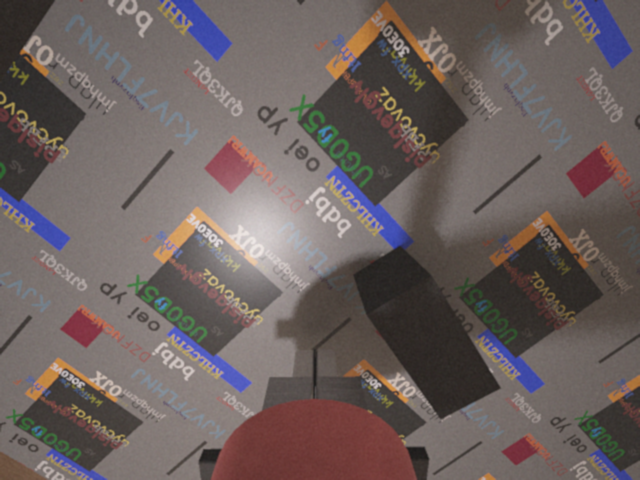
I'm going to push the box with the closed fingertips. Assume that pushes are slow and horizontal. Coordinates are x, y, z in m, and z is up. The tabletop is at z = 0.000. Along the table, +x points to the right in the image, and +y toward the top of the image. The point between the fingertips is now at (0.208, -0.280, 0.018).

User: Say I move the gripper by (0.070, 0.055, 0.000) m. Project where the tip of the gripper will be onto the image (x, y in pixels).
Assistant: (434, 279)

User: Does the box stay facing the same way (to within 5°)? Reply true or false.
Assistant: false

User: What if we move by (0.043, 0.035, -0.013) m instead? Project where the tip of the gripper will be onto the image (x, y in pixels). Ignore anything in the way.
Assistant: (381, 300)

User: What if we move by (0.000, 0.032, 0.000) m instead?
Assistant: (315, 315)
